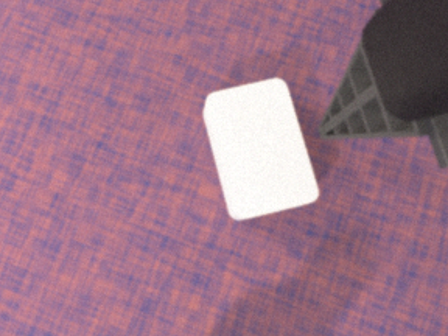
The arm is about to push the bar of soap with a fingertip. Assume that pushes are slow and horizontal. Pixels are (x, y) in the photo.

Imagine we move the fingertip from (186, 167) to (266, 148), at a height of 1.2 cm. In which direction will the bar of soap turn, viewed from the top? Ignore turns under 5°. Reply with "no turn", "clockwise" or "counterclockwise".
no turn
